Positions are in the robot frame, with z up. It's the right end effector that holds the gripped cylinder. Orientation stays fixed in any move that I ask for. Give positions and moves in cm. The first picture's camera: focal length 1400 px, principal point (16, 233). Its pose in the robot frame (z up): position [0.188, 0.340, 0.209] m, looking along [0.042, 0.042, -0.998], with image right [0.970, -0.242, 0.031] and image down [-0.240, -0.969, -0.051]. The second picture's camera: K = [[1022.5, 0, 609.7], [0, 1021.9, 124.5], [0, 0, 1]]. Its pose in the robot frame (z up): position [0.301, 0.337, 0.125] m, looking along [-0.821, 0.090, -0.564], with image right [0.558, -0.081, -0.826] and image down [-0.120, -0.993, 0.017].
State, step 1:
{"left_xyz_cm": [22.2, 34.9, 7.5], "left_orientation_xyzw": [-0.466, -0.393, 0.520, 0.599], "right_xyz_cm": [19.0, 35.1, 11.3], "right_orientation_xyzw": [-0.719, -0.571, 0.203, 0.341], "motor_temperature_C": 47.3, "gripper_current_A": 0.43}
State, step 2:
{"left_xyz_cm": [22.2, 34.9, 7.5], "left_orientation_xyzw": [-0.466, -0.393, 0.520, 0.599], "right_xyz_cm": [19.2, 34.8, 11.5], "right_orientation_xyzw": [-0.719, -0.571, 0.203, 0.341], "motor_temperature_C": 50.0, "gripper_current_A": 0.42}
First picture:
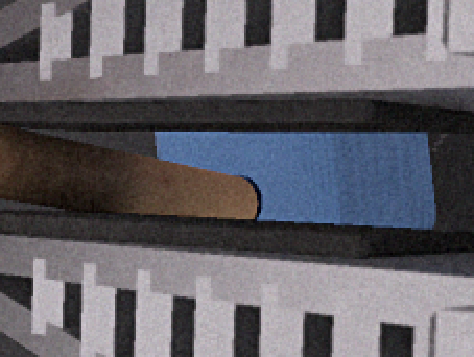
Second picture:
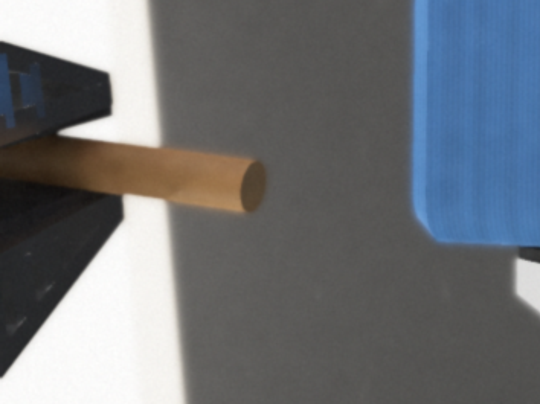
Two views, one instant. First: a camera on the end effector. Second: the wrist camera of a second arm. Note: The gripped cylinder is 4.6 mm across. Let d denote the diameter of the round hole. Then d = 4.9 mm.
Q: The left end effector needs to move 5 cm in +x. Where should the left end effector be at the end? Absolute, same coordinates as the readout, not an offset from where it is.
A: [27.2, 34.9, 7.5]

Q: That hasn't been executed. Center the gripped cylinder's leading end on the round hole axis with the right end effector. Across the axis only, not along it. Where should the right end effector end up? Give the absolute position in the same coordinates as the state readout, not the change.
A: [18.6, 35.0, 10.9]

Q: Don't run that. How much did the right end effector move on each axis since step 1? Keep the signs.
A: [0.2, -0.3, 0.2]
